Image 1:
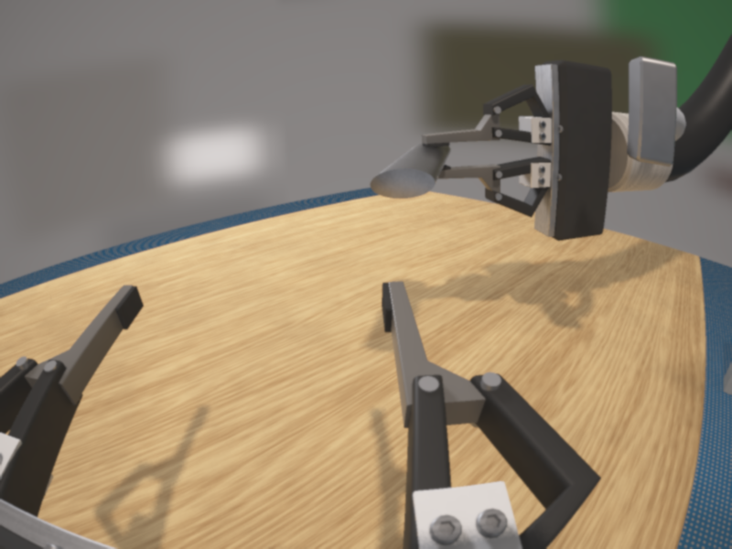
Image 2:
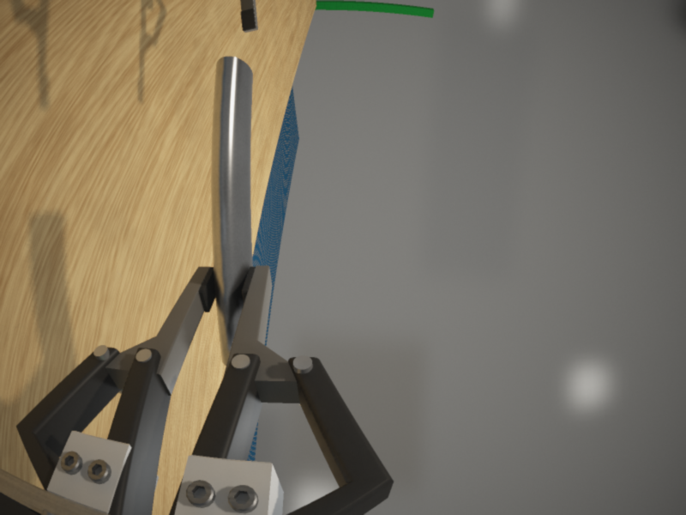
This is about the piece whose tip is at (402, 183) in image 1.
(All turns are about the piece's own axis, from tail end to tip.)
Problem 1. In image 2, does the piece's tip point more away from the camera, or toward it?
away

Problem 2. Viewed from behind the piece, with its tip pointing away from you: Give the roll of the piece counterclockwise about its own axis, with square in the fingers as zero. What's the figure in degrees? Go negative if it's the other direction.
-2

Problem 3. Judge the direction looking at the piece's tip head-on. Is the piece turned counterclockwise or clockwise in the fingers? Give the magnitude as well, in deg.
2° counterclockwise
